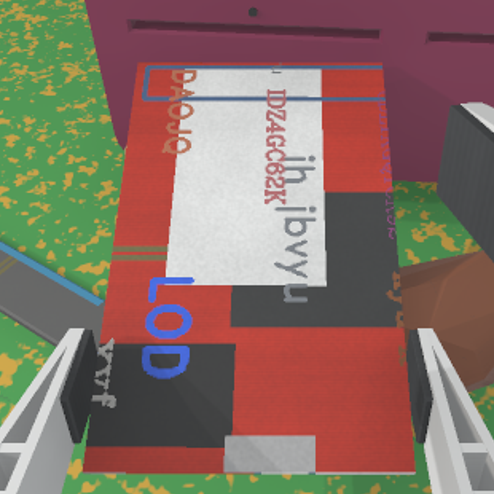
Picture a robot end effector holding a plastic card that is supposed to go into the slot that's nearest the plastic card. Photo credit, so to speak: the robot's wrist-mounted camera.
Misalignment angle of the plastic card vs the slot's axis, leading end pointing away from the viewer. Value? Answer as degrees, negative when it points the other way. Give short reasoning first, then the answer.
Leading end at (260, 63)
50 mm back along its center line: (254, 270)
If it were straight, that would be at (226, 217)
The difference has a component of 56.4 px away from the viewer
At about 3.89 px/mm, that's 56.4 / 3.89 = 14.5 mm
Its tail end leans asin(14.5 / 50) = 17° that way, so its leading end points toward the viewer
=> -17
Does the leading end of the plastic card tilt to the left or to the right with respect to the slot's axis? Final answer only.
left
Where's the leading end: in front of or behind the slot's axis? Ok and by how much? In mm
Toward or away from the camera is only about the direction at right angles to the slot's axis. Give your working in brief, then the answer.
Leading end at (260, 63), slot at (253, 31)
Gap along the axis ≈ 3.5 mm
Pushed straight in, it lands at (261, 55)
Its miss has a component of 21.3 px away from the viewer
Scale that way ≈ 4.04 px/mm
Offset = 21.3 / 4.04 = 5.3 mm
=> behind, 5.3 mm
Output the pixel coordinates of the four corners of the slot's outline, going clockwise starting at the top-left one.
(131, 22), (378, 32), (377, 40), (133, 30)
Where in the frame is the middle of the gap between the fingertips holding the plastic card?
(251, 350)
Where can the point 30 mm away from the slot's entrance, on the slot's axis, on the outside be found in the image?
(234, 108)
